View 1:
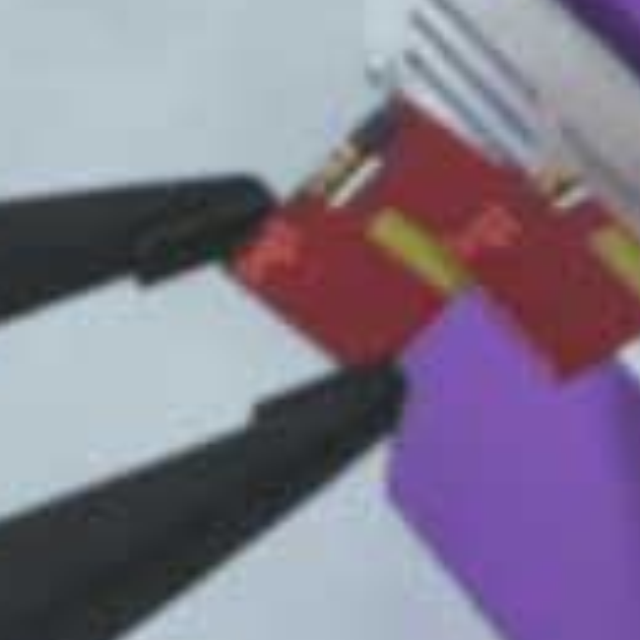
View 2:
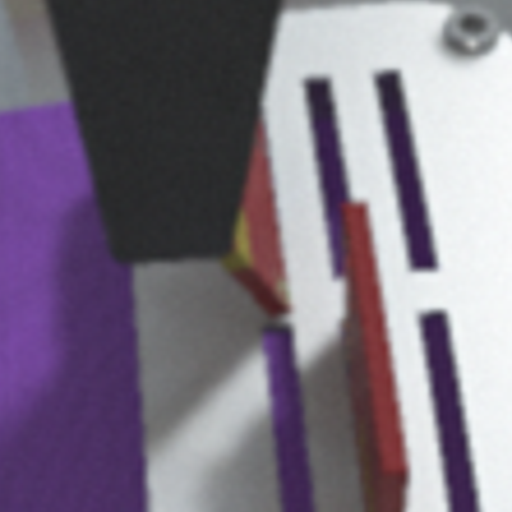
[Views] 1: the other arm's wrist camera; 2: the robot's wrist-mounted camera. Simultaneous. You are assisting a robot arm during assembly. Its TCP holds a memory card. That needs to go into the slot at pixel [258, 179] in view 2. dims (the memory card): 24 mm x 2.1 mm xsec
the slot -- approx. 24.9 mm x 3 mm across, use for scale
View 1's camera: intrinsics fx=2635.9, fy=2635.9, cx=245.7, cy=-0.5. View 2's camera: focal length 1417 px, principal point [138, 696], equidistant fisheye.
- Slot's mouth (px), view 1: [466, 115]
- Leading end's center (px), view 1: [470, 144]
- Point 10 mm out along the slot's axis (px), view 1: [400, 149]
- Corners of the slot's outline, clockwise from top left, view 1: [407, 44], [529, 173], [527, 188], [406, 60]
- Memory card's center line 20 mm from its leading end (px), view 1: [358, 256]
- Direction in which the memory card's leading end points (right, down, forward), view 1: [0.69, -0.65, 0.30]
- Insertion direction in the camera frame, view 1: [0.83, -0.39, 0.39]
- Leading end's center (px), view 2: [264, 198]
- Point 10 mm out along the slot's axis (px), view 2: [251, 116]
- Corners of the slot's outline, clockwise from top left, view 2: [231, 85], [260, 82], [288, 285], [256, 288]
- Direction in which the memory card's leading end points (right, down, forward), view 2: [0.36, 0.05, 0.93]
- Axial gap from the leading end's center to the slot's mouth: 0.0026 m
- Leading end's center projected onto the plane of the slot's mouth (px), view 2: [266, 214]
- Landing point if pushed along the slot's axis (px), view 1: [487, 135]

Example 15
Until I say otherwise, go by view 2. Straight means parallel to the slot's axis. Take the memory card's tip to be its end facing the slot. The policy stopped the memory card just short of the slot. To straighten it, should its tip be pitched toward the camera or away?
Its tip should be pitched toward the camera.

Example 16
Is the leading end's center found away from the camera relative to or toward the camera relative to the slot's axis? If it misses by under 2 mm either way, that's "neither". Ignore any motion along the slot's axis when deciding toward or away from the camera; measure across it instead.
Toward

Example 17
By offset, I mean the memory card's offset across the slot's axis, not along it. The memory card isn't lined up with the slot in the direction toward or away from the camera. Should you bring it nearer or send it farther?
Farther
